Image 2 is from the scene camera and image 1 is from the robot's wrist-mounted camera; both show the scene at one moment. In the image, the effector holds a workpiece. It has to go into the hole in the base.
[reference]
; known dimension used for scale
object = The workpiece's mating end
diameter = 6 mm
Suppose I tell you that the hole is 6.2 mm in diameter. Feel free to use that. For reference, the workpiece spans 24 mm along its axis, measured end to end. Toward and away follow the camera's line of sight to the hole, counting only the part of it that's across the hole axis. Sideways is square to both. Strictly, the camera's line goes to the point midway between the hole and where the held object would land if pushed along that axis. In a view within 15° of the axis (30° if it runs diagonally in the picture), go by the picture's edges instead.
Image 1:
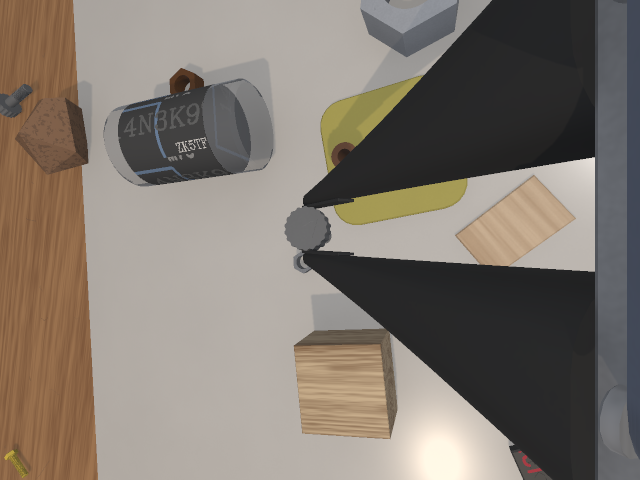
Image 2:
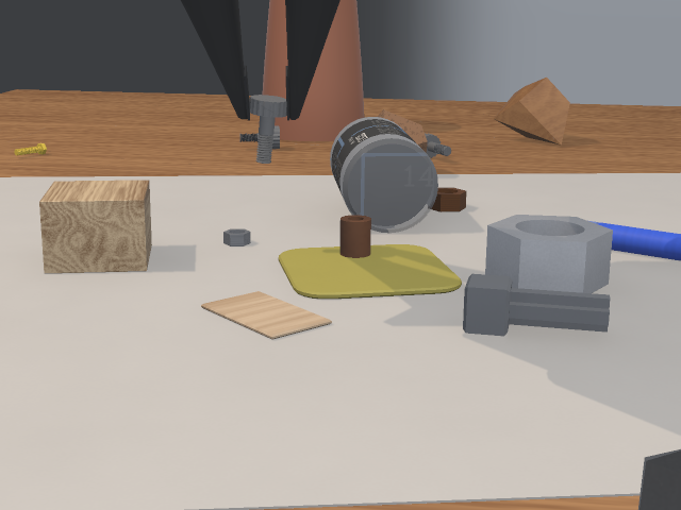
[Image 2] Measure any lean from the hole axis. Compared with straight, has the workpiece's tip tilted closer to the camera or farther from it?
Farther from the camera.

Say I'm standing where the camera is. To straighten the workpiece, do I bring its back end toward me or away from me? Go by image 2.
Away

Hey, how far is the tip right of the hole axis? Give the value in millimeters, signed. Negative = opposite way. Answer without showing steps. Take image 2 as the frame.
-35.4

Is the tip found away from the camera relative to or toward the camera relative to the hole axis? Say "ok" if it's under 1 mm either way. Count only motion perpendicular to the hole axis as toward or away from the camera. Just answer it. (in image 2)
away

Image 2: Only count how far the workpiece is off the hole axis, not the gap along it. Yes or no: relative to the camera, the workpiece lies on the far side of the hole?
Yes

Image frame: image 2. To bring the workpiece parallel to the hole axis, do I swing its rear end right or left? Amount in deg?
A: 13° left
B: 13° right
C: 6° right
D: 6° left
D
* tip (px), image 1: (324, 236)
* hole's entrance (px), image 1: (344, 155)
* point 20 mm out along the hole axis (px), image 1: (331, 144)
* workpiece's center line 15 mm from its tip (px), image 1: (313, 231)
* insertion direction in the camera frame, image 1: [0.31, 0.00, 0.95]
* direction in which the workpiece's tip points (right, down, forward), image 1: [0.26, 0.10, 0.96]
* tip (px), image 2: (263, 161)
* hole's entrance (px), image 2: (355, 218)
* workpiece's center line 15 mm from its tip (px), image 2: (266, 123)
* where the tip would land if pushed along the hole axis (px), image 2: (264, 216)
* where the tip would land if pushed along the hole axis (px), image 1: (338, 236)
